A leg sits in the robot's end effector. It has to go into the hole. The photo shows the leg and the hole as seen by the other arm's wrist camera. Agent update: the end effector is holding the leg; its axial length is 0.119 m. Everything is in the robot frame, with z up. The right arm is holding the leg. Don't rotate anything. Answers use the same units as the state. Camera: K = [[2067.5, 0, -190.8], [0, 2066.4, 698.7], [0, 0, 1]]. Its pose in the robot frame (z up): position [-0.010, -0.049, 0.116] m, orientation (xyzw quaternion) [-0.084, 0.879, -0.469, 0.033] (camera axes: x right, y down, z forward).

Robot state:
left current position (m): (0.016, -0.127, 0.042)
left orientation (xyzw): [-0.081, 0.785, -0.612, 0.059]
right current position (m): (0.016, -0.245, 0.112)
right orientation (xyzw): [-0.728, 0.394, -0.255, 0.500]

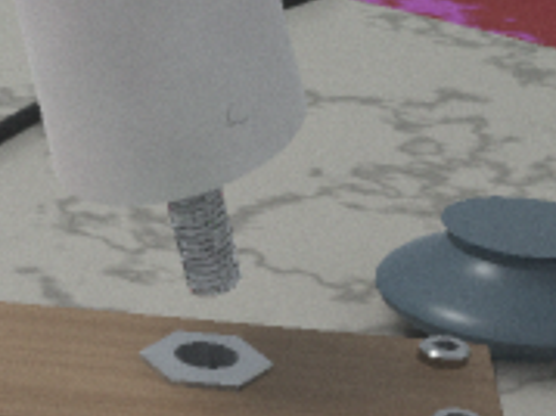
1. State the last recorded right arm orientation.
[-0.728, 0.394, -0.255, 0.500]
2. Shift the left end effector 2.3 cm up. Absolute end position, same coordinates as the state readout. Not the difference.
(0.016, -0.127, 0.065)
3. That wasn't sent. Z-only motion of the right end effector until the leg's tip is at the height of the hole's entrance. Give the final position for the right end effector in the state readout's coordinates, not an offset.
(0.016, -0.245, 0.104)
